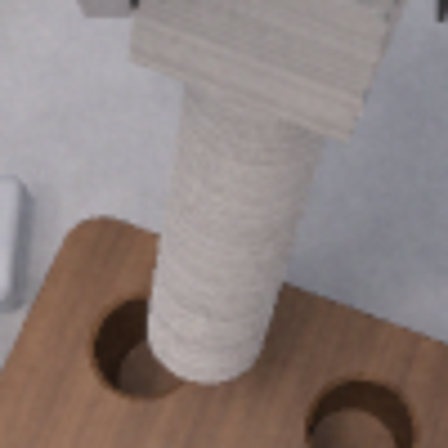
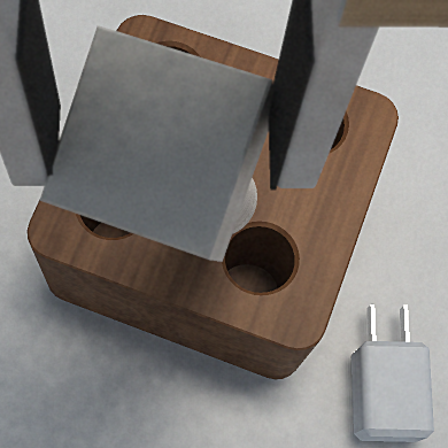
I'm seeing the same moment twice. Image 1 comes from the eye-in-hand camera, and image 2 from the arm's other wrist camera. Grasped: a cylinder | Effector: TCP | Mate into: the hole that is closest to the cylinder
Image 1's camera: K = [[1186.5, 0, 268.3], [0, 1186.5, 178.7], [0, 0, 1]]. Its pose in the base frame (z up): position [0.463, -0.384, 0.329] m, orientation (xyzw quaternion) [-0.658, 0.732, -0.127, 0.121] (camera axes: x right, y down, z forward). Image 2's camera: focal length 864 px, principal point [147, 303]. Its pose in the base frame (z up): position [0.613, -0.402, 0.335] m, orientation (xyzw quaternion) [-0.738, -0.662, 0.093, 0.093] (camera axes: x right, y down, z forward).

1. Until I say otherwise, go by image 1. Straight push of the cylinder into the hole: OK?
Not yet. Tilt the cylinder's top 10° to the left and 17° toward the bottom of the picture, pivoting on its tip. Move the cylinder 16.6 mm to the left and 6.3 mm toward the top of the picture. Then guide it straight in.
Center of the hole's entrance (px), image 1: [144, 344]
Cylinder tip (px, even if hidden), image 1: [204, 334]
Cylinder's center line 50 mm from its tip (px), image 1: [238, 188]
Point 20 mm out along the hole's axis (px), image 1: [133, 325]
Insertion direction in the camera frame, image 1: [0.01, 0.35, 0.94]
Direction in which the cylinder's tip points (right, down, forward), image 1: [-0.16, 0.60, 0.79]
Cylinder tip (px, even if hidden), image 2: [218, 198]
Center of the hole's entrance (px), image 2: [260, 257]
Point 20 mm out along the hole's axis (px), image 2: [267, 238]
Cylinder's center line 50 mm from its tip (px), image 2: [197, 180]
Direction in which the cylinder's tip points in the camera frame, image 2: [0.18, -0.03, 0.98]
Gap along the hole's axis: 38.3 mm
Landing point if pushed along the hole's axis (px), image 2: [211, 240]
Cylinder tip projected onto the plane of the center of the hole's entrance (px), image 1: [214, 371]
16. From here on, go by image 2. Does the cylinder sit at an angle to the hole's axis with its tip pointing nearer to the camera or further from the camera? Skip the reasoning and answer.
Further
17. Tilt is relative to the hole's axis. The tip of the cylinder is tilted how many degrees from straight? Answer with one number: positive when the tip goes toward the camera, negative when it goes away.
-19°
